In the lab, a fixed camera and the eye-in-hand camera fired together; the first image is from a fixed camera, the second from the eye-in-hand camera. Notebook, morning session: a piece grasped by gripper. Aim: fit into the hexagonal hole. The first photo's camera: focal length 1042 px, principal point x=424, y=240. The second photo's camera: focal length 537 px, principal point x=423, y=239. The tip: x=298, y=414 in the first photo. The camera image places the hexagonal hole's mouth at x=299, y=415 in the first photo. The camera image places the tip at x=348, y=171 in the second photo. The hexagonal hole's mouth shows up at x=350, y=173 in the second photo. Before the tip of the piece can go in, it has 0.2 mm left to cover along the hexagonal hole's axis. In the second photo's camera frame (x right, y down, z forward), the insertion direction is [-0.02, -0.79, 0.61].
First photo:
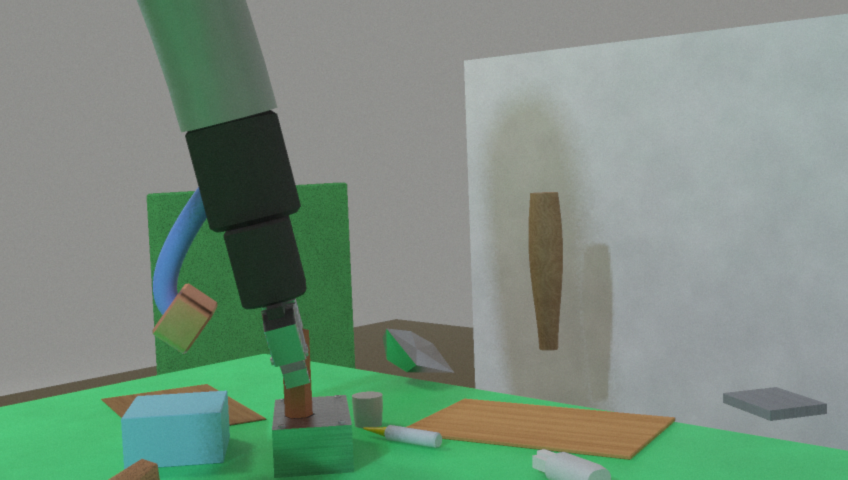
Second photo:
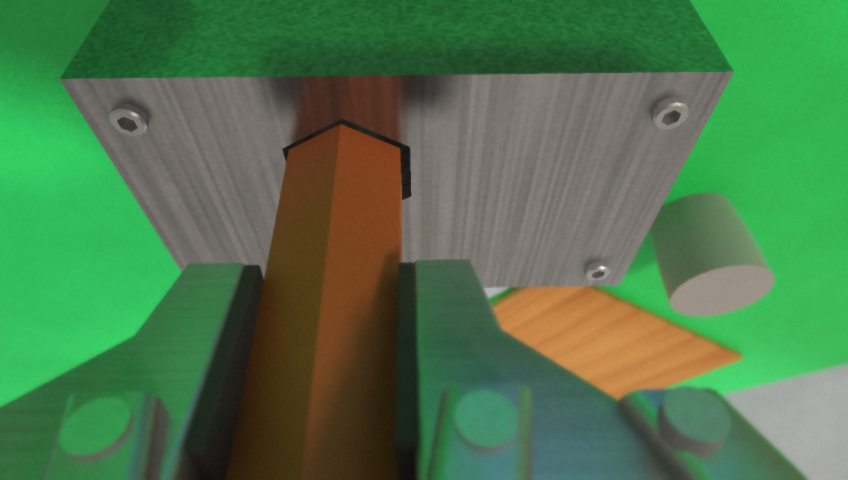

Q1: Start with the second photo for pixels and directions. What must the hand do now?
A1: It's lined up and straight, so push it straight in.
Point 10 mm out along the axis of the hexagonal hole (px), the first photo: x=298, y=398
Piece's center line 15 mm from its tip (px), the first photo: x=297, y=389
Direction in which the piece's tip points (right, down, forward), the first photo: [0.04, 1.00, 0.08]
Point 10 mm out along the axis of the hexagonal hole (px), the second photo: x=345, y=232
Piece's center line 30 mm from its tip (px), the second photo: x=328, y=387
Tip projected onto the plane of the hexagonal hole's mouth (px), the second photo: x=348, y=171
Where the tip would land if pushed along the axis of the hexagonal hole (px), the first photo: x=298, y=415
